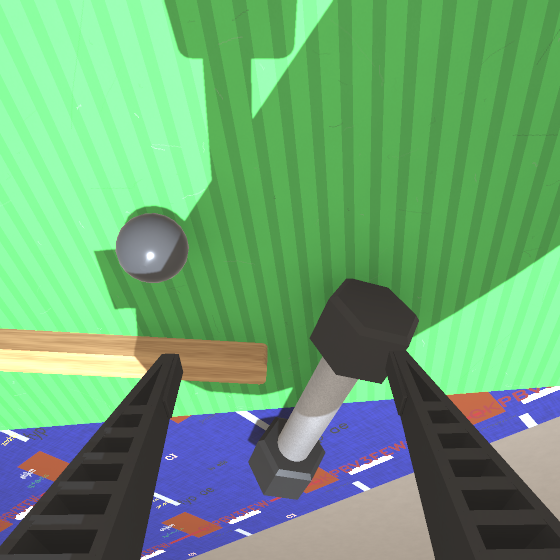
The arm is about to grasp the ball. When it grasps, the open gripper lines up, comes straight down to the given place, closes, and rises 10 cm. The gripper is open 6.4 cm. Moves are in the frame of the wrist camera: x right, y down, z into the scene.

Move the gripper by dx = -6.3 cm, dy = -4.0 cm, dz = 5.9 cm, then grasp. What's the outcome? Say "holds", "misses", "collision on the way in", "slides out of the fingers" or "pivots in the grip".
holds
